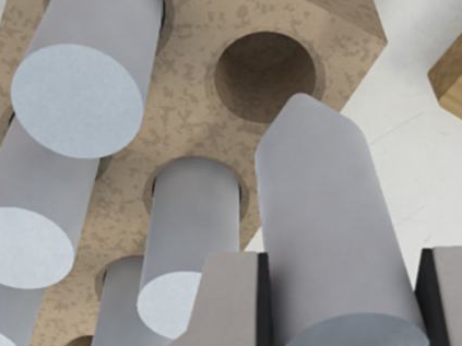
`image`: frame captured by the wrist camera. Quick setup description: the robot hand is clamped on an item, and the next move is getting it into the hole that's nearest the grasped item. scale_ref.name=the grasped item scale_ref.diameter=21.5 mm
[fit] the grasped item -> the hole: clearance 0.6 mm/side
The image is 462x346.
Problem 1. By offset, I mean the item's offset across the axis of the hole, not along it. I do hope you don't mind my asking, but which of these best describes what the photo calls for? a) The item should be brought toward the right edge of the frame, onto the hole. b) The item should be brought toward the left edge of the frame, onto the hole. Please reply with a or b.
b
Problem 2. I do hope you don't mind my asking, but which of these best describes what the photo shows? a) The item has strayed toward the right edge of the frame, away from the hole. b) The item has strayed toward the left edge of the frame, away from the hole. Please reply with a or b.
a
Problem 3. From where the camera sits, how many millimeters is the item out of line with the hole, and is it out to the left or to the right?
7.1 mm, to the right
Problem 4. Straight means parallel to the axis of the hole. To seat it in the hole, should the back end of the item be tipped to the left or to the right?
left
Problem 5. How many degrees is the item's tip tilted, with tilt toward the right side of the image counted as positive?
-3°
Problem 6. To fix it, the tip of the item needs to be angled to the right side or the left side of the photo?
It needs to be angled to the right side.
